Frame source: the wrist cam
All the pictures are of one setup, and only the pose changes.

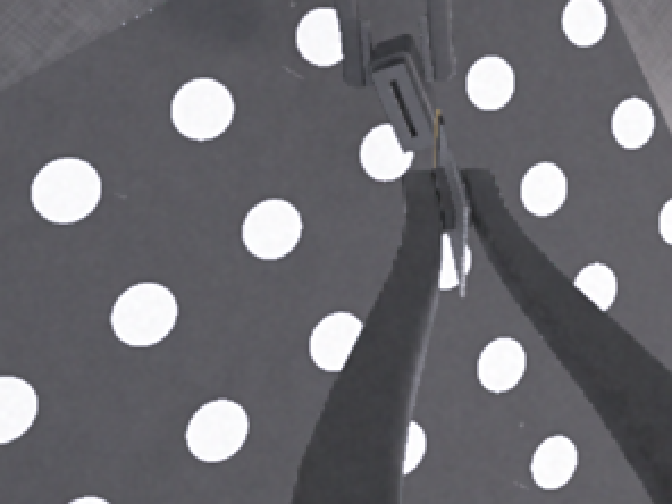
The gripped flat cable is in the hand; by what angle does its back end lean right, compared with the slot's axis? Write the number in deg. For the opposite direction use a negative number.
6
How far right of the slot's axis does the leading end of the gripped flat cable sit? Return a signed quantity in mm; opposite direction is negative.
9

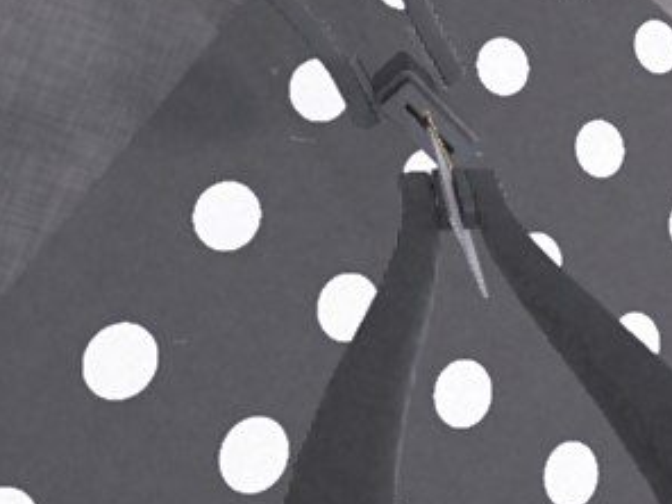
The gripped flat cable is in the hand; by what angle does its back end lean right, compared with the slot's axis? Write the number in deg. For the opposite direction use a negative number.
0
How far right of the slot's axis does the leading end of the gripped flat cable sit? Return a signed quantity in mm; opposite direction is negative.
1

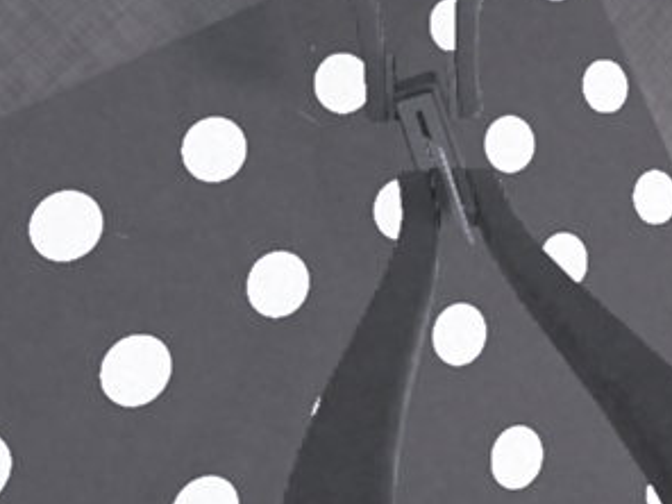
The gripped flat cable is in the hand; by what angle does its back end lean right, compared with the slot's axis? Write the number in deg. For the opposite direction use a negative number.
3
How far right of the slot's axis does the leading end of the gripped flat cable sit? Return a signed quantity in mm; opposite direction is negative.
3

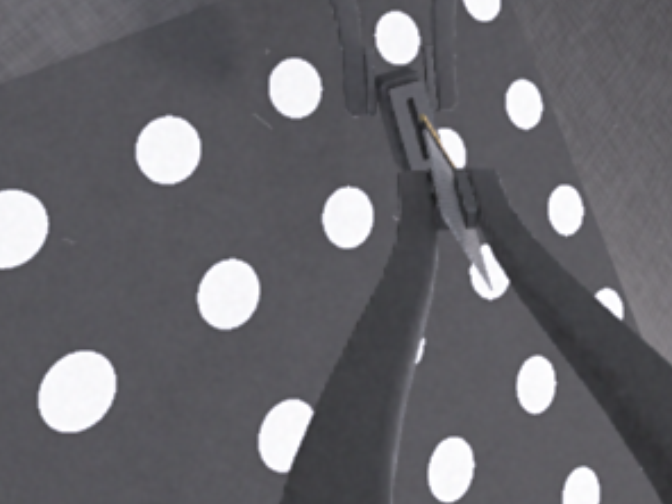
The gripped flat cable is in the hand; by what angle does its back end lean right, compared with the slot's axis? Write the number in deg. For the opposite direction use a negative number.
-7
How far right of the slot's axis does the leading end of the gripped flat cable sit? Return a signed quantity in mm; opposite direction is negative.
-1

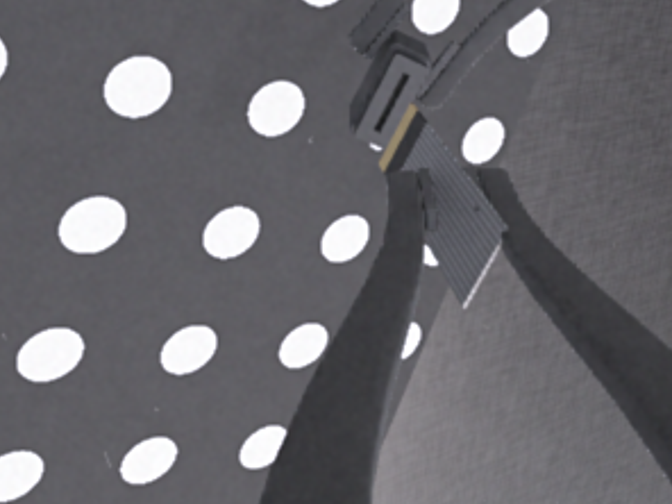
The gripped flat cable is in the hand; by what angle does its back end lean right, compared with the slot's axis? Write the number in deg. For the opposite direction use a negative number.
14
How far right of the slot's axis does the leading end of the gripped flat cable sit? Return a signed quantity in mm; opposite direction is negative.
0

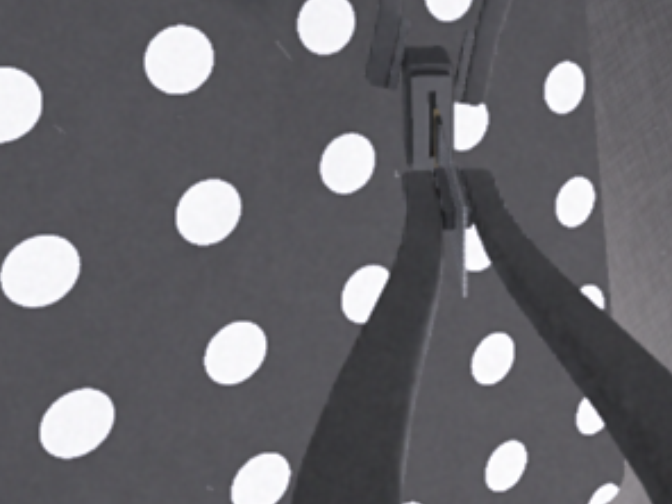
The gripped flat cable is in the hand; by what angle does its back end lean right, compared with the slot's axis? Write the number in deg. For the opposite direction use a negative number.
0
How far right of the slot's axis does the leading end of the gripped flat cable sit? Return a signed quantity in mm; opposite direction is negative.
0

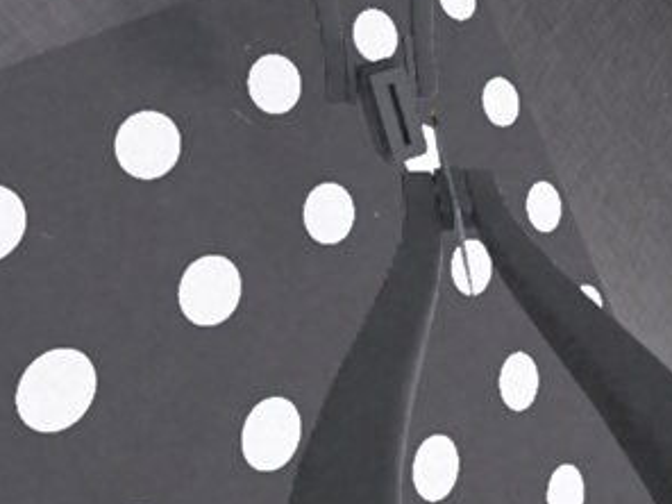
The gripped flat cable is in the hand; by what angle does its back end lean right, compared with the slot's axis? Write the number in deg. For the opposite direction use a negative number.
-9
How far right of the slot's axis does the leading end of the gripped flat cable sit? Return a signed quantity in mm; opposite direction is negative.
3

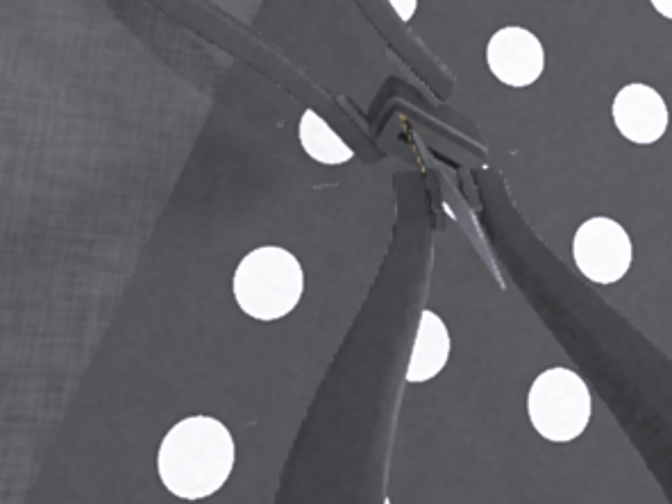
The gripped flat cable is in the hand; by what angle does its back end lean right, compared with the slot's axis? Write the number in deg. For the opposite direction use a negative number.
11
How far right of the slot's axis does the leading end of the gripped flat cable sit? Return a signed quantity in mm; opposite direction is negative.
-3
